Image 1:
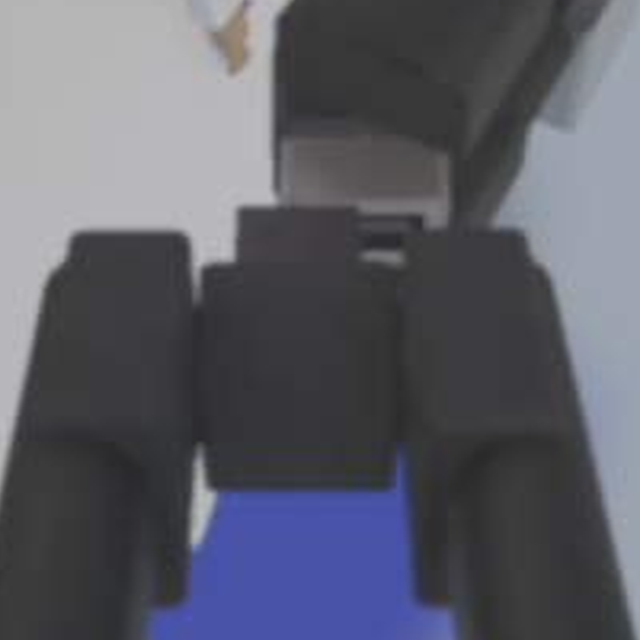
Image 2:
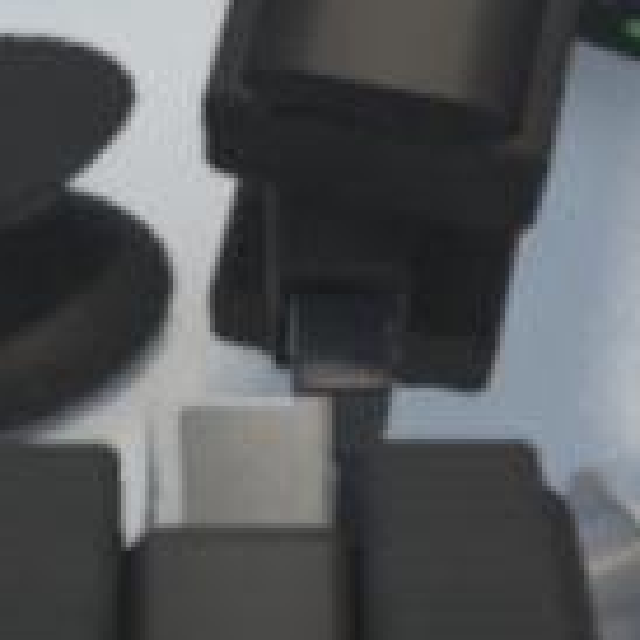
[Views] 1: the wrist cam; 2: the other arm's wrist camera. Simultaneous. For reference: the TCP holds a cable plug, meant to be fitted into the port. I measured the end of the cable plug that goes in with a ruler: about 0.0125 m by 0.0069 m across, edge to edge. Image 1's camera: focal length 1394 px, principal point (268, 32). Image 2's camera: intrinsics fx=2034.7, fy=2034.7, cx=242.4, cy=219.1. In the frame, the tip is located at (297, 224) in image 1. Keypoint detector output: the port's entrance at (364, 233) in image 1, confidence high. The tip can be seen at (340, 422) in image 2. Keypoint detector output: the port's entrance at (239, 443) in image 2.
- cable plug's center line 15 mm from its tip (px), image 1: (298, 352)
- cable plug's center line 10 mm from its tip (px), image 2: (337, 295)
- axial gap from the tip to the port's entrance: 4.2 mm
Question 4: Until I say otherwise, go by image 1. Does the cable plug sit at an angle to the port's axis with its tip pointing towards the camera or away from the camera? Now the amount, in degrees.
0°
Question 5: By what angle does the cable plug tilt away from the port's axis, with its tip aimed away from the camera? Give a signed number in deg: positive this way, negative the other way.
0
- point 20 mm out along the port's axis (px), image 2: (238, 181)
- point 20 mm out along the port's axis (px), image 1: (373, 399)
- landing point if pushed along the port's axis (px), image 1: (297, 191)
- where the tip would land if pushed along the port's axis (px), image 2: (342, 478)
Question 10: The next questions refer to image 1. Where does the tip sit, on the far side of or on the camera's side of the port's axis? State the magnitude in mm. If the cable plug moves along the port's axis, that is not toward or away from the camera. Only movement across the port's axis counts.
7.5 mm to the camera's side
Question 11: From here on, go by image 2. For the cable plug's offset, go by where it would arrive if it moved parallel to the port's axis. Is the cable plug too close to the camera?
No.
